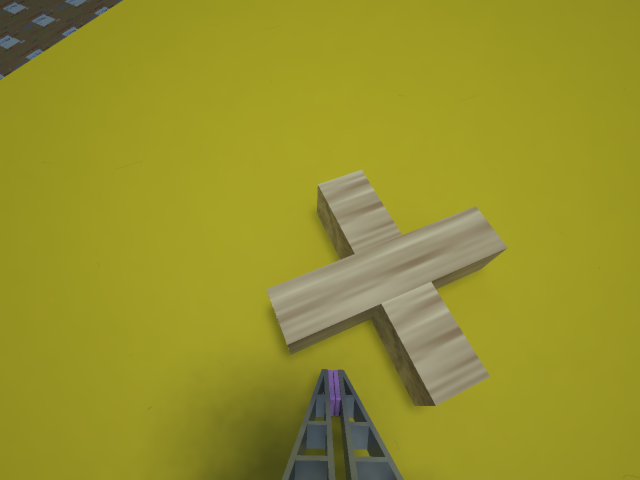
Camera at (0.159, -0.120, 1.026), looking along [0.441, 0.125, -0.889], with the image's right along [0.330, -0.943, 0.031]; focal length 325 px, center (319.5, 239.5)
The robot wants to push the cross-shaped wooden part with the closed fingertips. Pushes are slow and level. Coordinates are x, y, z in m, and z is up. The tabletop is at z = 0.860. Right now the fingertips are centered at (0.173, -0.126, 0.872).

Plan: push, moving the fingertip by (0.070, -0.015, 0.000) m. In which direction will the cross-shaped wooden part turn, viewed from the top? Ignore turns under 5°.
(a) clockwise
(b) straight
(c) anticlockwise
b

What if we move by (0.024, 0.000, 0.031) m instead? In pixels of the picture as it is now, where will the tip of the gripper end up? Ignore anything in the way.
(357, 307)

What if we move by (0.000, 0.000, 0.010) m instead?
(334, 375)
